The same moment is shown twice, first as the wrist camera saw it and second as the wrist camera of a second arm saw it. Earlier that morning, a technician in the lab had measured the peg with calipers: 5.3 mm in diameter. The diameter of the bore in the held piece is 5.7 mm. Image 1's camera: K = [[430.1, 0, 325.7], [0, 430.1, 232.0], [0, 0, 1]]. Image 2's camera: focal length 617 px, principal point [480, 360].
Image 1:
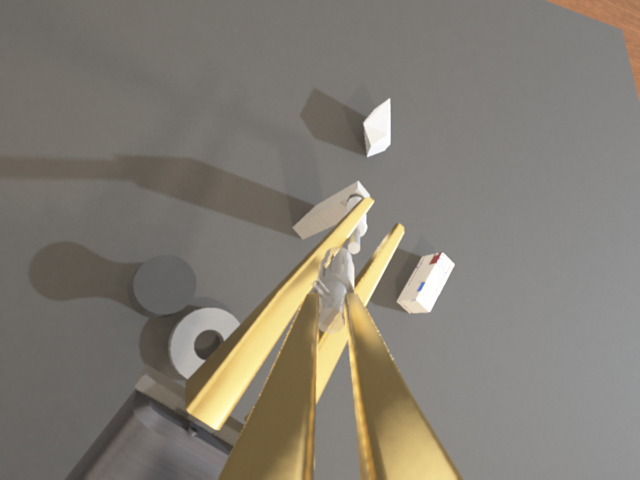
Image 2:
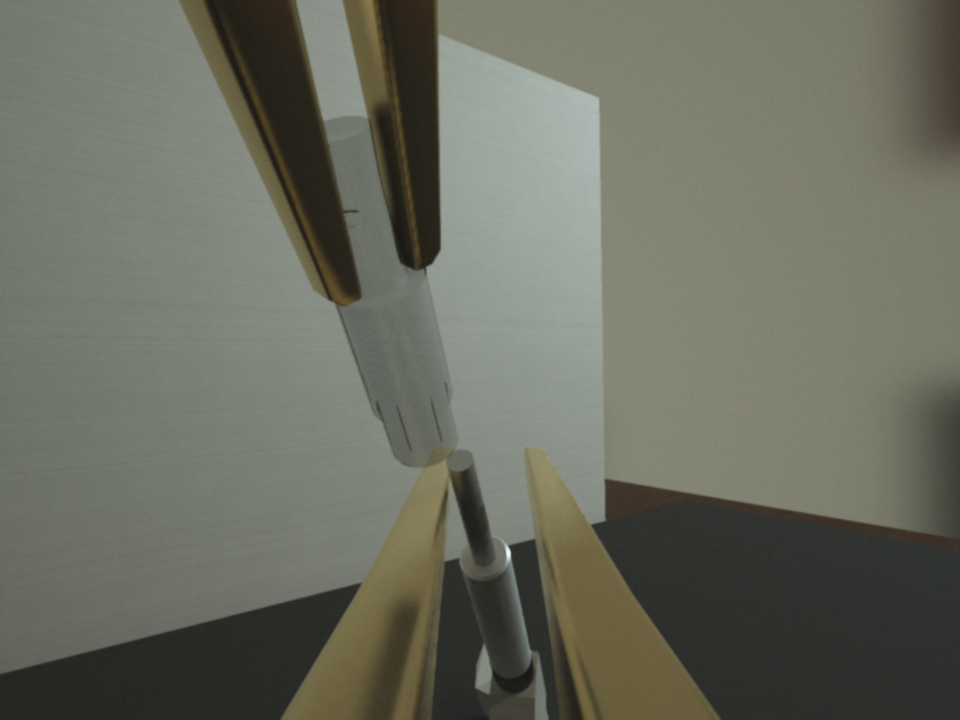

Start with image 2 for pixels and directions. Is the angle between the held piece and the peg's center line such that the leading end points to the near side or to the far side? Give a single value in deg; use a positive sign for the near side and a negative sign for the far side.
0.8
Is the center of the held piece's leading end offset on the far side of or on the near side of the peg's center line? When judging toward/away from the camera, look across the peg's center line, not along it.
near side
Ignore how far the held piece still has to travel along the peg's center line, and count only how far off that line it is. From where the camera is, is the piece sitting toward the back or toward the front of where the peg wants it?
front
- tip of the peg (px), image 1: [353, 248]
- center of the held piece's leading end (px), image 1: [337, 259]
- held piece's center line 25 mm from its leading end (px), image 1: [334, 283]
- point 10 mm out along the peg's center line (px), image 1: [353, 255]
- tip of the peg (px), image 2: [459, 460]
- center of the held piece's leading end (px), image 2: [425, 442]
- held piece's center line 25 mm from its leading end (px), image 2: [392, 326]
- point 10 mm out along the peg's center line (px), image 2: [450, 424]
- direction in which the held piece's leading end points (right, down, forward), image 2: [0.14, 0.76, 0.64]
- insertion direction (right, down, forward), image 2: [0.14, 0.75, 0.65]
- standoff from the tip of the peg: 12 mm
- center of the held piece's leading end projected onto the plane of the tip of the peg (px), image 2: [438, 484]
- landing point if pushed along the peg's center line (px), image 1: [338, 250]
